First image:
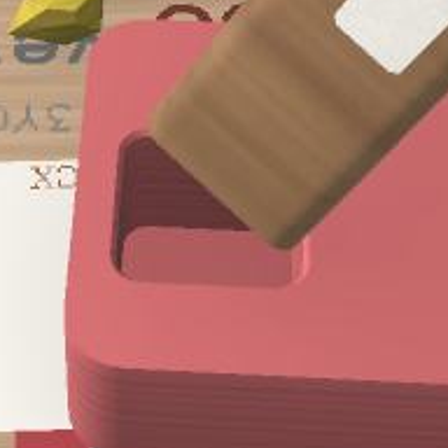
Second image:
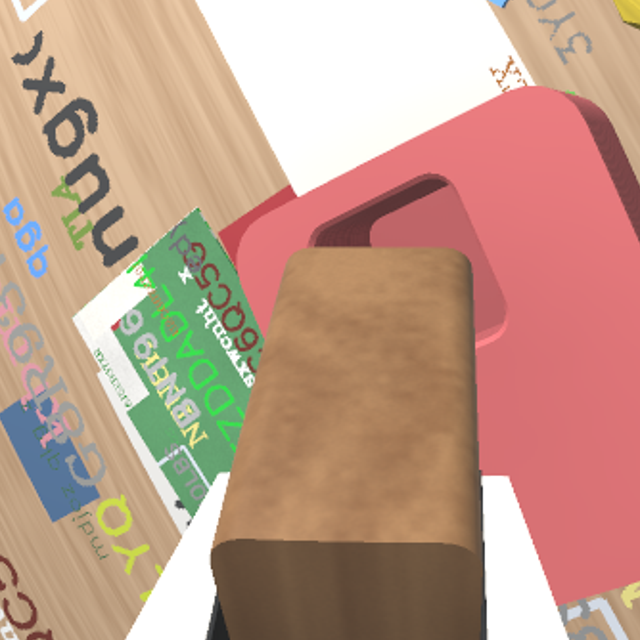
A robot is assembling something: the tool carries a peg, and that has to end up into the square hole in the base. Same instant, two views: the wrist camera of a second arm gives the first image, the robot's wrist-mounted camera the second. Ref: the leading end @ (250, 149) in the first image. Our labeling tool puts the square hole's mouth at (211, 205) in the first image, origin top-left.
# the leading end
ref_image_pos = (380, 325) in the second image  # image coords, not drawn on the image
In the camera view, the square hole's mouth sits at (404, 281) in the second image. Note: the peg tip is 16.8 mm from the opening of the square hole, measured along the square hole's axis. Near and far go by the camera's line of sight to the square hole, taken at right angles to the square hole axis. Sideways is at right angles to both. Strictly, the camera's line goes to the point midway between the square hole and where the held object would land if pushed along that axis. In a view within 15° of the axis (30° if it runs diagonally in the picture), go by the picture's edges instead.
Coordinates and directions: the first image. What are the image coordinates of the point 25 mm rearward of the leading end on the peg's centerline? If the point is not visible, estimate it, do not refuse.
(334, 57)

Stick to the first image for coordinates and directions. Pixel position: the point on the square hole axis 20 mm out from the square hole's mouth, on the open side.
(216, 133)

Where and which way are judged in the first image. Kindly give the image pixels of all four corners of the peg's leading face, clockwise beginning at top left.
(137, 125), (218, 48), (354, 171), (285, 260)

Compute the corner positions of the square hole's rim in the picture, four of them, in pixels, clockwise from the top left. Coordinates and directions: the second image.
(304, 237), (442, 169), (512, 328), (369, 386)

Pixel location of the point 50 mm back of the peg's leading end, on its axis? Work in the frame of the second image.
(360, 532)

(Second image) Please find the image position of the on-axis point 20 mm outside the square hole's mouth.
(362, 296)

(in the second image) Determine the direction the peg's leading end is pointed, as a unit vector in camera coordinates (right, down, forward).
[0.00, -0.53, 0.85]

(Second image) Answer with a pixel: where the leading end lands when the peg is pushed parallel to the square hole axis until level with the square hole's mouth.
(414, 310)

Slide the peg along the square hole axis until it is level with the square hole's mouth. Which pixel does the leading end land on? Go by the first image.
(245, 209)

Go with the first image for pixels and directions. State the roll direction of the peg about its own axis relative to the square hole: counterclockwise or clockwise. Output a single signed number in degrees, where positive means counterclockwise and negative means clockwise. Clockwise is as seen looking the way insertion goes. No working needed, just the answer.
-29

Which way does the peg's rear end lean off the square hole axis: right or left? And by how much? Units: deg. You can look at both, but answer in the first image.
Right, 30°

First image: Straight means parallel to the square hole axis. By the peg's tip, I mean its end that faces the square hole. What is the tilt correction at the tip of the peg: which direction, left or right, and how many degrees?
Right, 30°

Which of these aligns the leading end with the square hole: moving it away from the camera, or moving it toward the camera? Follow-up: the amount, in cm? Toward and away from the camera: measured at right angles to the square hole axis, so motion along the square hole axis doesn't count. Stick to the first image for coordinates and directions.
0.0 cm

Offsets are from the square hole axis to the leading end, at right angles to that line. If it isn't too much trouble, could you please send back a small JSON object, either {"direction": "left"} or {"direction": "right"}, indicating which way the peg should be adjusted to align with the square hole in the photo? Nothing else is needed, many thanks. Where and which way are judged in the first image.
{"direction": "left"}

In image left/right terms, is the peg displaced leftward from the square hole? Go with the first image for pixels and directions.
No

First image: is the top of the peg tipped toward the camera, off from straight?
no

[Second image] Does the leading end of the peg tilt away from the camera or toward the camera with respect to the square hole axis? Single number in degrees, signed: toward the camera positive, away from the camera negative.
-7
